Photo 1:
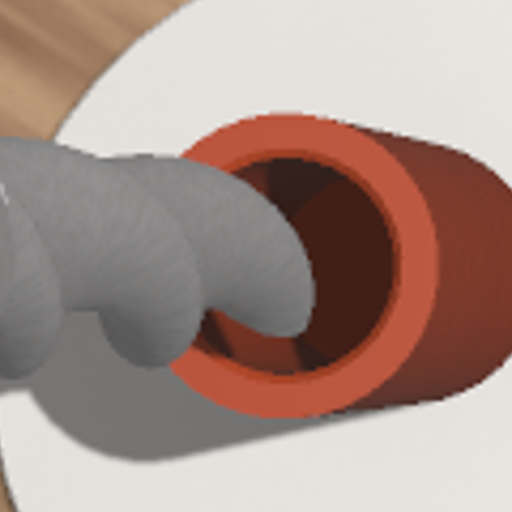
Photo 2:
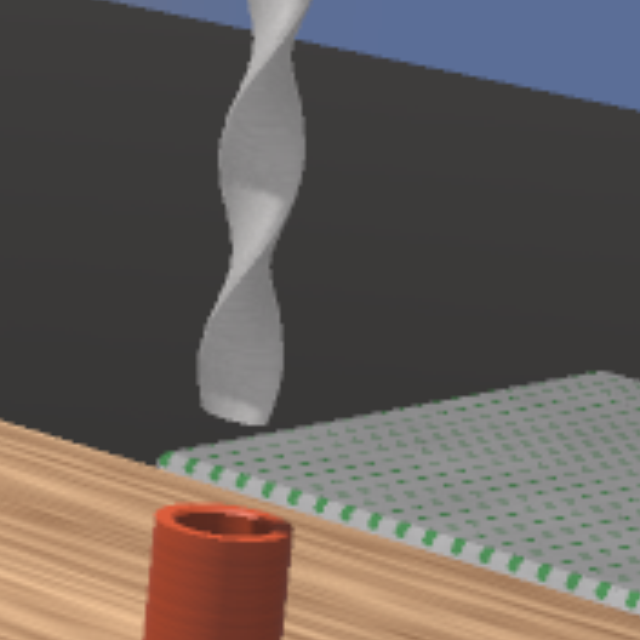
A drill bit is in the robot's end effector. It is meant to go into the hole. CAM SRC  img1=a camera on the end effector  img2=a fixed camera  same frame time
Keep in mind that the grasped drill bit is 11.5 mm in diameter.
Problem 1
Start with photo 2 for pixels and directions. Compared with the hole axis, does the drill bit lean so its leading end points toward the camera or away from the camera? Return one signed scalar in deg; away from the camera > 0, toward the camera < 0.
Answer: 0
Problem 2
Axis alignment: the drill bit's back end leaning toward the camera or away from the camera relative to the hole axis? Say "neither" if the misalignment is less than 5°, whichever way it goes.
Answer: neither
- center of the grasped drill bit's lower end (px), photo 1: (232, 263)
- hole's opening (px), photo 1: (282, 266)
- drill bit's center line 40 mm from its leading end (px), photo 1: (60, 259)
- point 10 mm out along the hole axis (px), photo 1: (249, 264)
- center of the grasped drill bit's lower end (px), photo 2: (234, 416)
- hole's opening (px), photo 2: (224, 521)
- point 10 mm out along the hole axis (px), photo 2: (231, 450)
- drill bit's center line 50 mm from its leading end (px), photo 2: (272, 51)
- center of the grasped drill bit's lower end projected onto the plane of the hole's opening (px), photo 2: (224, 521)
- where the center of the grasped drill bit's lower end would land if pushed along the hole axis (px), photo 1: (283, 266)
